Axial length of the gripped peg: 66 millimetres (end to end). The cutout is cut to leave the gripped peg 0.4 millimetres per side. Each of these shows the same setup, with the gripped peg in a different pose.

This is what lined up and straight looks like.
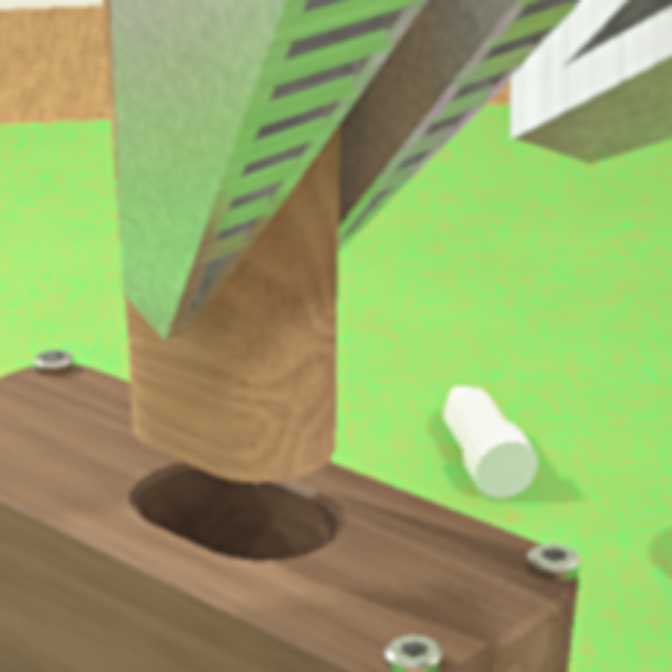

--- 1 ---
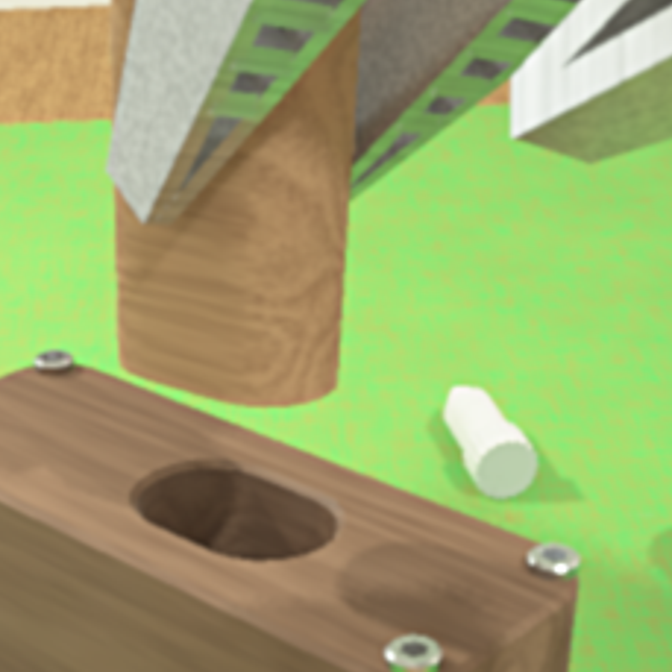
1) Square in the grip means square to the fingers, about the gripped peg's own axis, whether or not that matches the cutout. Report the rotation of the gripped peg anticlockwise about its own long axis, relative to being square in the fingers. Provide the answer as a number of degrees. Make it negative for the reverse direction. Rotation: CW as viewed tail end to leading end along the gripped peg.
8
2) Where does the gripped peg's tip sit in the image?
[226, 368]
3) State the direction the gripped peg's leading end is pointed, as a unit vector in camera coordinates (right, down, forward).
[-0.02, 0.83, 0.56]
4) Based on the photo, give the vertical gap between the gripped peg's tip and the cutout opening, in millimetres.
23.4 mm

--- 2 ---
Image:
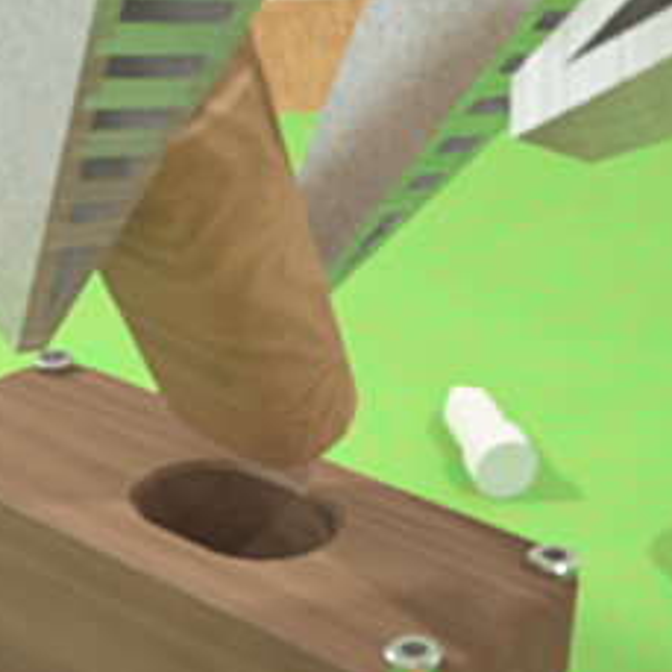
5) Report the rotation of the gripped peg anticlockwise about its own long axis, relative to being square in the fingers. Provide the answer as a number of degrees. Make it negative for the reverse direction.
11
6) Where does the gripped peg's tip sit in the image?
[257, 389]
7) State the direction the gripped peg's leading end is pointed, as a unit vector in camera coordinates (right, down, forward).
[0.23, 0.34, 0.91]
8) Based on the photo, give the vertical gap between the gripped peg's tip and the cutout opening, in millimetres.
13.7 mm

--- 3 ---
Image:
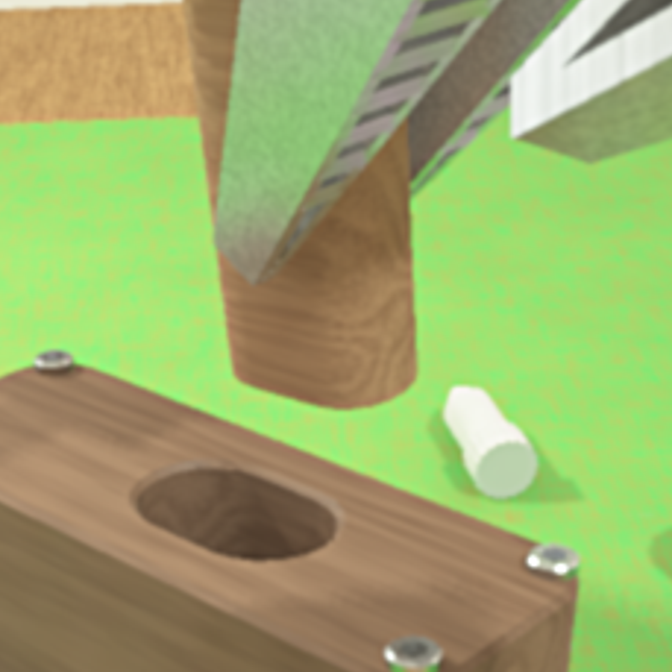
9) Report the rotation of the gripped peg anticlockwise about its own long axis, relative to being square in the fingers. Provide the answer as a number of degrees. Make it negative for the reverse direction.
0
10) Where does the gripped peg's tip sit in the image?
[322, 368]
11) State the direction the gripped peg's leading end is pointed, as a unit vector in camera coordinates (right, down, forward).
[0.12, 0.74, 0.66]
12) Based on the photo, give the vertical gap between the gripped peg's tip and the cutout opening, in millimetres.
8.0 mm
